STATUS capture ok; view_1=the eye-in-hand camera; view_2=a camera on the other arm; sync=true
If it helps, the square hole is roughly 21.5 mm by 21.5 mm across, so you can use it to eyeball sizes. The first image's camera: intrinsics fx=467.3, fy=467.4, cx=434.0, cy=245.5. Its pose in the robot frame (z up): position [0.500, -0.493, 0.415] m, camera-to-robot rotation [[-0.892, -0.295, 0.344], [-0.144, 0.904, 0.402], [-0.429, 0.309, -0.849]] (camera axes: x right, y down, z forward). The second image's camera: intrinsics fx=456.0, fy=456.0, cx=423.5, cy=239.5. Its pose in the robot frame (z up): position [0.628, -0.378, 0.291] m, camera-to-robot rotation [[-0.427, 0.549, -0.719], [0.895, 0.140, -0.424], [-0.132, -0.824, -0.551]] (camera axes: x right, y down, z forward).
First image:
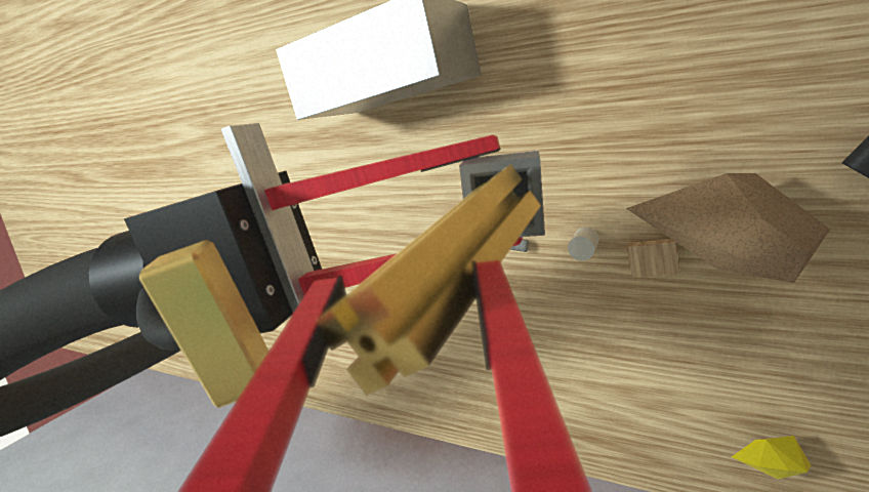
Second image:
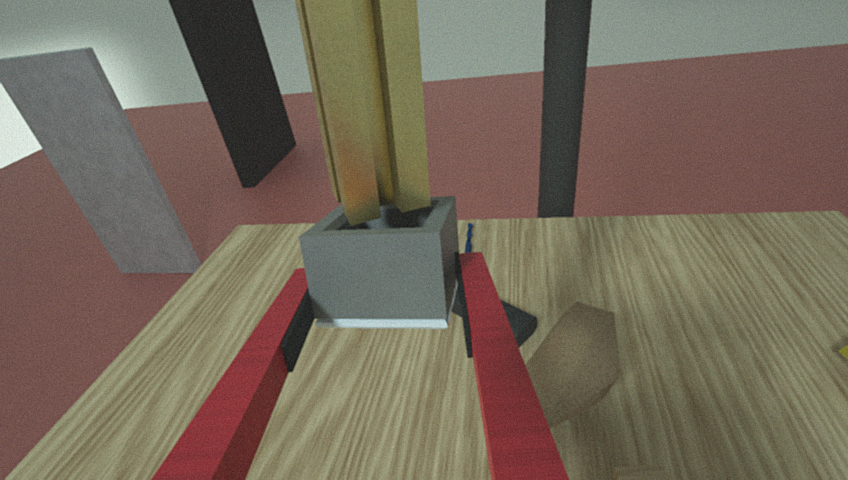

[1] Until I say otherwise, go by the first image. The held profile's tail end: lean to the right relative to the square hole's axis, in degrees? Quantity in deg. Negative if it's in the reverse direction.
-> -13.1
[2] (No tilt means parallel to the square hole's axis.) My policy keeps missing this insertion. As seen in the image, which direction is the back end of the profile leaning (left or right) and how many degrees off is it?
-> Left, 13.1 degrees
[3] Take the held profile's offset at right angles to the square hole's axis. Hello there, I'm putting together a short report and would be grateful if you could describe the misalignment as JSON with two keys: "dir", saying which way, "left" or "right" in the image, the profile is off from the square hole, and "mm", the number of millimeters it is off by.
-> {"dir": "right", "mm": 1.5}
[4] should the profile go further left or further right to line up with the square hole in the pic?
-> further left
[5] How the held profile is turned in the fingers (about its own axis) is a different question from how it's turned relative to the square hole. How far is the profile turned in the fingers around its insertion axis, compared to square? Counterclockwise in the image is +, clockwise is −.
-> 32.2°
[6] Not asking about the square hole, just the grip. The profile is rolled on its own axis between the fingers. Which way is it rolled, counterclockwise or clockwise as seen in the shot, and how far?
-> Counterclockwise, 32.2°
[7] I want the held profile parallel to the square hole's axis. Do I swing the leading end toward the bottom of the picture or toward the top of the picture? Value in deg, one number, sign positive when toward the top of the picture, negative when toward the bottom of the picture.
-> -5.3
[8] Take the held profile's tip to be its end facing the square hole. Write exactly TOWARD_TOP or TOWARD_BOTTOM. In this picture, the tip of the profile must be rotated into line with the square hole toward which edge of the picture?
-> TOWARD_BOTTOM
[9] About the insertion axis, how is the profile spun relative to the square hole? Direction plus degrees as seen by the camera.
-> CCW 31.0°
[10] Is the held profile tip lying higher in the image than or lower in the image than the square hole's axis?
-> Higher
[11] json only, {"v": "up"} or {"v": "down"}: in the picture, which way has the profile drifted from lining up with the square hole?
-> {"v": "up"}
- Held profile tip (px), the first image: x=505, y=198
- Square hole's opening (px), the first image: x=502, y=200
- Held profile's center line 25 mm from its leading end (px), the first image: x=486, y=218
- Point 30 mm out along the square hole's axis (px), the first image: x=498, y=218
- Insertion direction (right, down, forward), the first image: [0.18, -0.30, 0.94]
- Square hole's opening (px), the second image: x=385, y=214
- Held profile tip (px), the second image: x=379, y=197
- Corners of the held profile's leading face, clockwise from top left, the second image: x=331, y=191, x=402, y=175, x=430, y=205, x=350, y=225
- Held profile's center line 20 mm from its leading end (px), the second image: x=368, y=121
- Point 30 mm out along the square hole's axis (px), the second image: x=370, y=89
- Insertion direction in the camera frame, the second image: [0.09, 0.94, 0.32]
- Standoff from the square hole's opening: 3.9 mm
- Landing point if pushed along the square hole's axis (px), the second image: x=380, y=212
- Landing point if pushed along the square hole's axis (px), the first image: x=506, y=196
